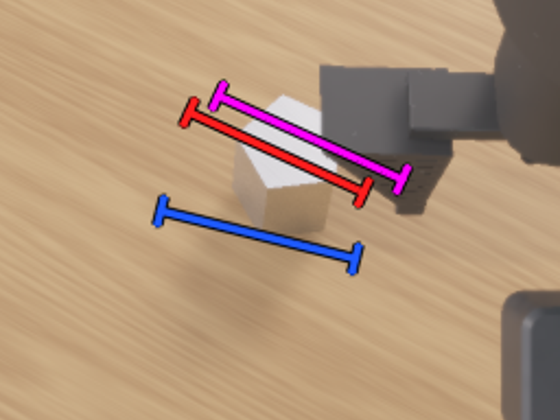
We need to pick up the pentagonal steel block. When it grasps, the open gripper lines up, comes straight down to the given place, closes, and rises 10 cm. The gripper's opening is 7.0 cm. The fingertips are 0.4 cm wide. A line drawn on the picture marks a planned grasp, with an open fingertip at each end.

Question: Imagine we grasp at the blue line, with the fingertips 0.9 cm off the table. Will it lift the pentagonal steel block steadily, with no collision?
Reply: No
